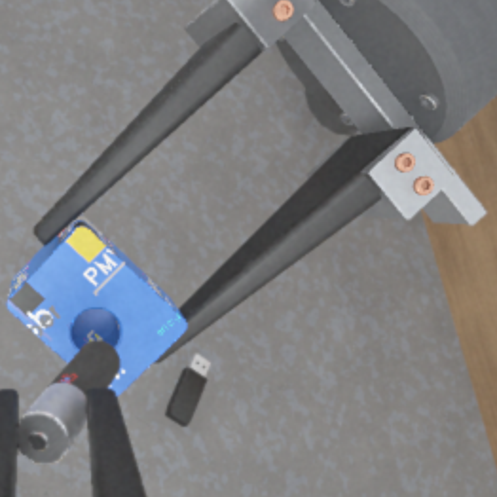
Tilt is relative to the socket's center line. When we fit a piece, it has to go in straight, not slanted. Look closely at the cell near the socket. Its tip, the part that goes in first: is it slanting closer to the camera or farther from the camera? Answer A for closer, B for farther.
B
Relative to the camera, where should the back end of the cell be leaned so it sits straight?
Away from the camera
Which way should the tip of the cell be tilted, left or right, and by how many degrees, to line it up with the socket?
Left, 18 degrees
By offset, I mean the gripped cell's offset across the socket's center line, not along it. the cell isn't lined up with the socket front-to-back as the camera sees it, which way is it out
back, away from the camera
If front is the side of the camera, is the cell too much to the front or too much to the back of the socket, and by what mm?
Too much to the back, 2 mm.
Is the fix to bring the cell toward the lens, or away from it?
Toward the lens, 2 mm.
